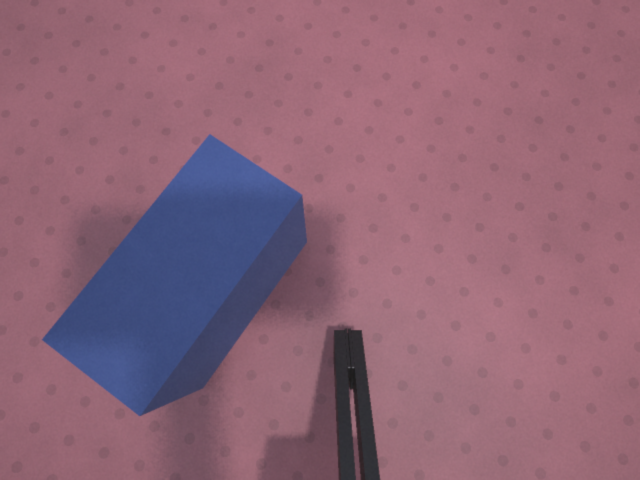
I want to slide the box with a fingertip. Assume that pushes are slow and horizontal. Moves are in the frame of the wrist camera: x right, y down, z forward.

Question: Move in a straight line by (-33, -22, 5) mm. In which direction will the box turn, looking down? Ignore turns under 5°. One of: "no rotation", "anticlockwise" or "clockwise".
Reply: anticlockwise

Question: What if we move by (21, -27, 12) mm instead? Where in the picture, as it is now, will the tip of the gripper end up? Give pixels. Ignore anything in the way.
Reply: (404, 256)

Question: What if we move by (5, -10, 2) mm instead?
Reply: (362, 307)

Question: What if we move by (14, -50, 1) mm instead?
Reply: (390, 188)

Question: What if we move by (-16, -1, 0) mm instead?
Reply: (297, 337)
